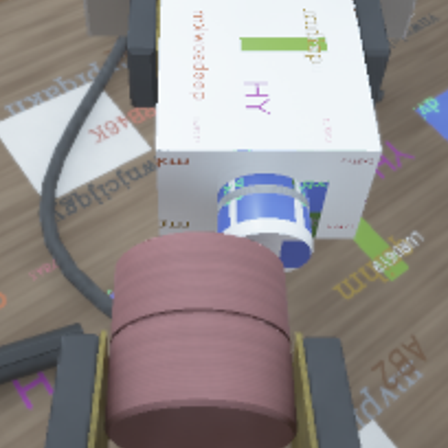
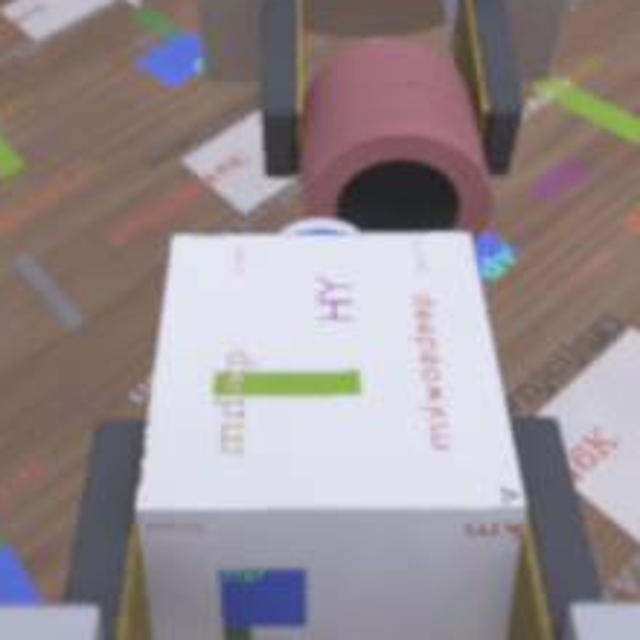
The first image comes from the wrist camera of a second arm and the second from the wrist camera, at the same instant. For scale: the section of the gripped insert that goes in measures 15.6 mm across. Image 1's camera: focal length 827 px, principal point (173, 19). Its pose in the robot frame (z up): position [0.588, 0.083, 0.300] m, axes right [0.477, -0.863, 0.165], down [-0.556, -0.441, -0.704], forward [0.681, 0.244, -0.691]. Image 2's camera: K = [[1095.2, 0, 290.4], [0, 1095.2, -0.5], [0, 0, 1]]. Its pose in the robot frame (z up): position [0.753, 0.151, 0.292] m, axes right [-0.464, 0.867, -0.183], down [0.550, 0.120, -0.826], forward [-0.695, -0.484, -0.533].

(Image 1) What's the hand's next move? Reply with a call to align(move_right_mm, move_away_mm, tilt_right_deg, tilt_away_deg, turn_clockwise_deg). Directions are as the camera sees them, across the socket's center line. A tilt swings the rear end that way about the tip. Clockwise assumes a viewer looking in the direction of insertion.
align(-10.7, -5.3, 0, 0, 0)
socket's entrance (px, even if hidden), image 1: (199, 271)
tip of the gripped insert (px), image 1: (265, 254)
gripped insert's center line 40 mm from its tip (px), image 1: (253, 66)
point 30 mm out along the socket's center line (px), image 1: (198, 115)
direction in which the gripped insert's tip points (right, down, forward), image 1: [-0.01, 0.73, -0.68]
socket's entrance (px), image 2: (398, 208)
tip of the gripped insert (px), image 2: (319, 260)
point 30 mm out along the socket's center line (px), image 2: (419, 380)
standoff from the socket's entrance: 5 mm
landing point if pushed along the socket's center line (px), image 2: (318, 234)
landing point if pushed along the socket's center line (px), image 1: (267, 285)
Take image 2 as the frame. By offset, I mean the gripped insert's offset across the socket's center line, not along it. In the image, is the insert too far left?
Yes
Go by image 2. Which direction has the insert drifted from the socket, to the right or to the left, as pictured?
It has drifted to the left.
